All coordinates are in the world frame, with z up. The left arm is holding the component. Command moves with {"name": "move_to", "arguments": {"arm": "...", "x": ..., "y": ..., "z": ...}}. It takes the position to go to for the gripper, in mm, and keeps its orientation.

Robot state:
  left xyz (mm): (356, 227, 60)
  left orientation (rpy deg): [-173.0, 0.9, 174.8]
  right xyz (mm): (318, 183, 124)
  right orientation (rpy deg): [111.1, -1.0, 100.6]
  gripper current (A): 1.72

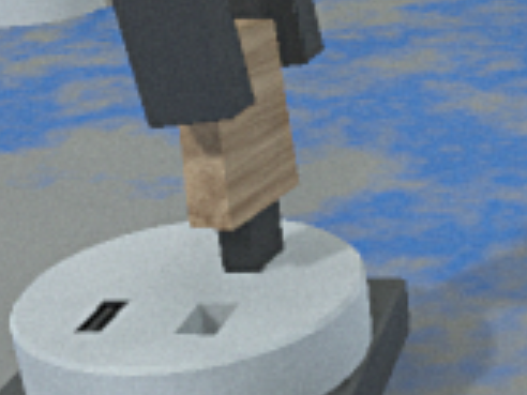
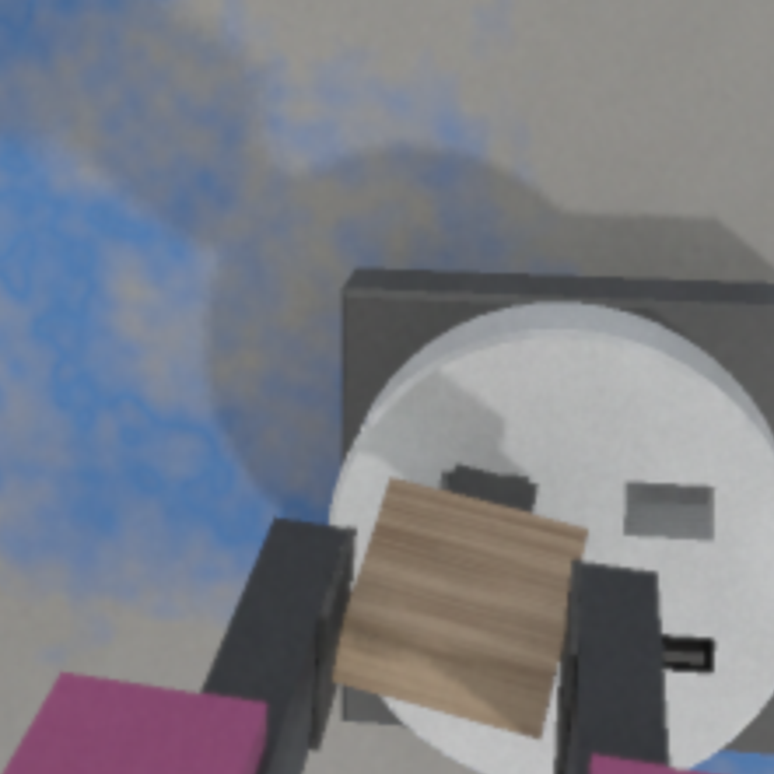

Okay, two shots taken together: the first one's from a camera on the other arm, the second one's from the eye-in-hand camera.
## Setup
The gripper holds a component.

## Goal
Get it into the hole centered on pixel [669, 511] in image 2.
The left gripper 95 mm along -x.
{"name": "move_to", "arguments": {"arm": "left", "x": 261, "y": 227, "z": 60}}
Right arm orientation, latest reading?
[111.1, -1.0, 100.6]
